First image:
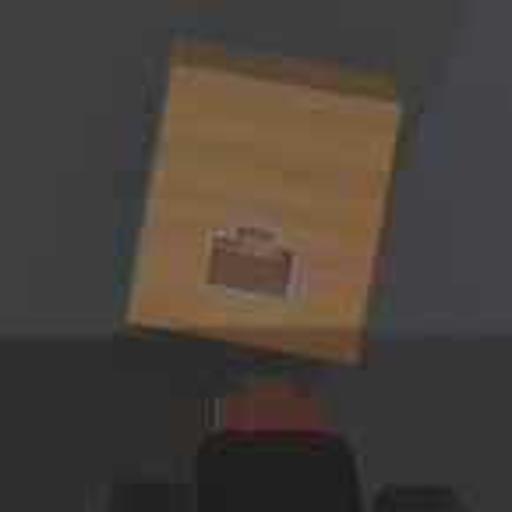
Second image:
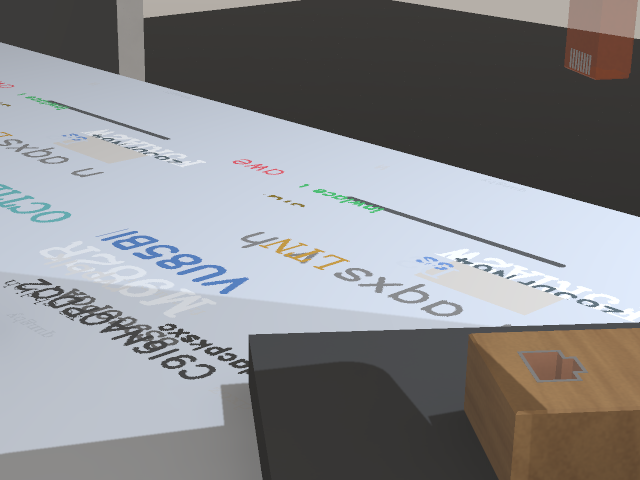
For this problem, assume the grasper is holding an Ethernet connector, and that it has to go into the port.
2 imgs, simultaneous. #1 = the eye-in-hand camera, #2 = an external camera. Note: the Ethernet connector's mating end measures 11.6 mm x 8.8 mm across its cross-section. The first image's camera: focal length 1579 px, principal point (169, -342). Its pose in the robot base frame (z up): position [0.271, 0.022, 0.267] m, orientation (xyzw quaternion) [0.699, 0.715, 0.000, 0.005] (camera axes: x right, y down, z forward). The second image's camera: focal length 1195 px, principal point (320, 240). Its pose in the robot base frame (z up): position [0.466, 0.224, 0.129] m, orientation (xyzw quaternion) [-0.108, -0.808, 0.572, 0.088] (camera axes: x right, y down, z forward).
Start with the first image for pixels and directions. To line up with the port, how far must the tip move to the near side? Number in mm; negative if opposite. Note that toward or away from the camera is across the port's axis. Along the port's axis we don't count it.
-4.5
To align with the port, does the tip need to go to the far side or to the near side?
far side
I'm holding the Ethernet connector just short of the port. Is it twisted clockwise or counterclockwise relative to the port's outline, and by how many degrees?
Counterclockwise, 10 degrees.
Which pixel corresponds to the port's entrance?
(250, 267)
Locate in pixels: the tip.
(266, 423)
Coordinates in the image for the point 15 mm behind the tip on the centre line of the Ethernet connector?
(274, 494)
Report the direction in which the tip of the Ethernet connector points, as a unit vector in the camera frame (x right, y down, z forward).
[0.01, -0.01, 1.00]
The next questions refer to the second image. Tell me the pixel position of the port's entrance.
(548, 365)
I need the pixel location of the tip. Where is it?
(595, 73)
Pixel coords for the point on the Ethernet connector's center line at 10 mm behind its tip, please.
(601, 17)
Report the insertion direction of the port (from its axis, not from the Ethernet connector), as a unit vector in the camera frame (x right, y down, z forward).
[-0.02, 0.94, 0.33]
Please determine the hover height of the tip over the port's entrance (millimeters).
57.0 mm
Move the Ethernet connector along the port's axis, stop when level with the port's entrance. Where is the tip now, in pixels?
(567, 361)
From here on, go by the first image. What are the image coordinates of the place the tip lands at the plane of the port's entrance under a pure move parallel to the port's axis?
(245, 237)
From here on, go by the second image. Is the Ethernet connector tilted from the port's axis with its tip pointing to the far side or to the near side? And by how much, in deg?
0°
